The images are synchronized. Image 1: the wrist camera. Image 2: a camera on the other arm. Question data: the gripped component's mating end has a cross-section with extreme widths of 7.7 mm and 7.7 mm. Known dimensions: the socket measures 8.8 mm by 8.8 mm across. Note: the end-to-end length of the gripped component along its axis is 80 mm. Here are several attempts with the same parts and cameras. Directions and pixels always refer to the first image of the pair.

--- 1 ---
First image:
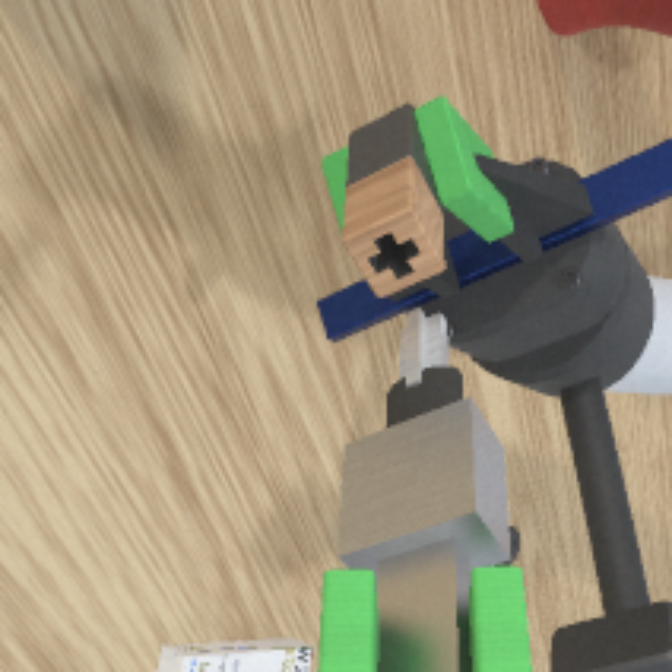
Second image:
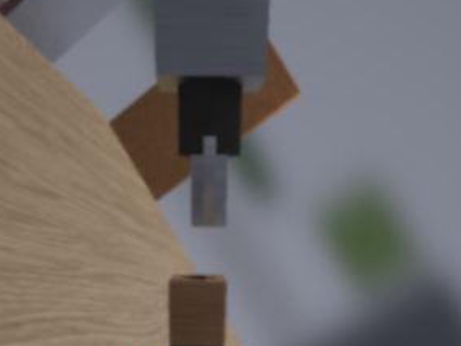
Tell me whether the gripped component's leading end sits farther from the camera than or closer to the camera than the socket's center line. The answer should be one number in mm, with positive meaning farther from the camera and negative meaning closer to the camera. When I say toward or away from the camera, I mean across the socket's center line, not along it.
5.1
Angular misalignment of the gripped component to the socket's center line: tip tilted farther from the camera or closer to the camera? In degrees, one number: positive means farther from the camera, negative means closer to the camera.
0
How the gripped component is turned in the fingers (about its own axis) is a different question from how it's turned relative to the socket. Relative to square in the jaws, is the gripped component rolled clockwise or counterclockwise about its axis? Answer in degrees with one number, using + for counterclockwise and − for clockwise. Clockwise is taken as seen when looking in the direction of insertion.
27
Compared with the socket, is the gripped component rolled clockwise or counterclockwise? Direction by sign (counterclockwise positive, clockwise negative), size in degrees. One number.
1
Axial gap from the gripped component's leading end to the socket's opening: 12.0 mm

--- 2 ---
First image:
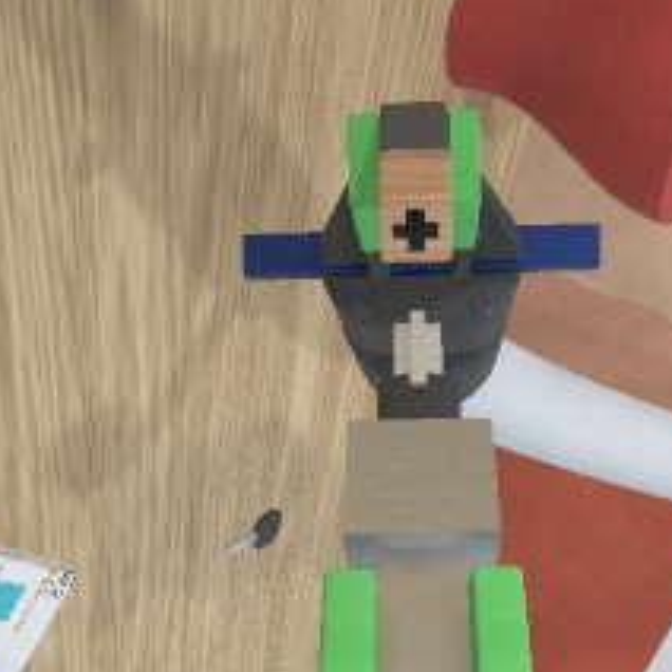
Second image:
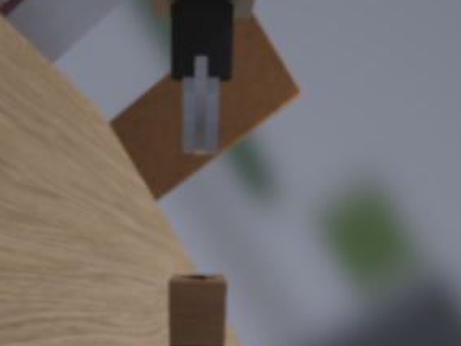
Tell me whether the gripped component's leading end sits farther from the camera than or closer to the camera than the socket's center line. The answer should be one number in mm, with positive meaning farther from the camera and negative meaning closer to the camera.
0.0
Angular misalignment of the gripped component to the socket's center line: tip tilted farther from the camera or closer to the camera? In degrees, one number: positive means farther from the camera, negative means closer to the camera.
0
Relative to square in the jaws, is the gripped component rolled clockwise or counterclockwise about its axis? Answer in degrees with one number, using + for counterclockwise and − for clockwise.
0
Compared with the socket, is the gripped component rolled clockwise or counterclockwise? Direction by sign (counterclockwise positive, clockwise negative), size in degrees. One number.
0
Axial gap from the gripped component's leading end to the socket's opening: 28.0 mm

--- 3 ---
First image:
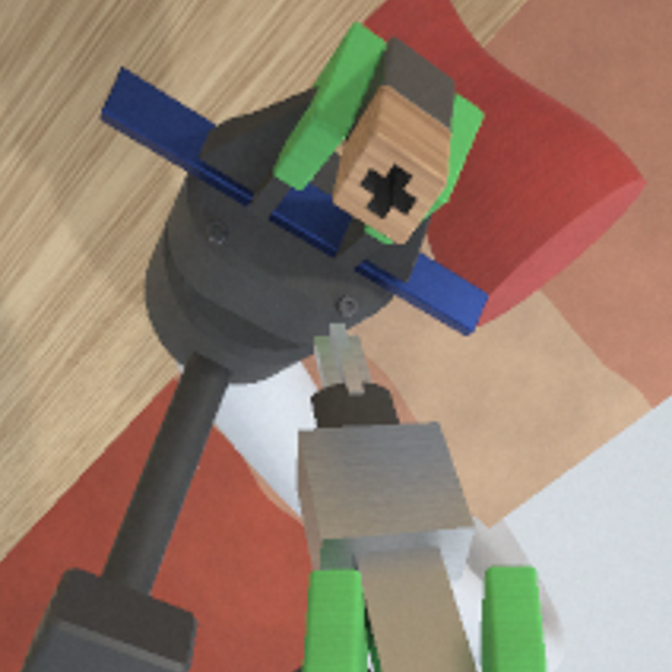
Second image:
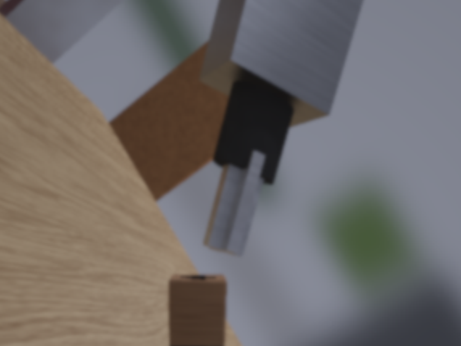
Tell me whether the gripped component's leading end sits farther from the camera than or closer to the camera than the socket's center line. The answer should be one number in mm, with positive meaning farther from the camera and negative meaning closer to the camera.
23.9
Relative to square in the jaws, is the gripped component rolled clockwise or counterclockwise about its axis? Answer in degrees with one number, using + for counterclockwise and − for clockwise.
-9
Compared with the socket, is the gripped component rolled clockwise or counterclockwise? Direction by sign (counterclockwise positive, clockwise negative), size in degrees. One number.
26
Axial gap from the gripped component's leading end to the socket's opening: 7.9 mm
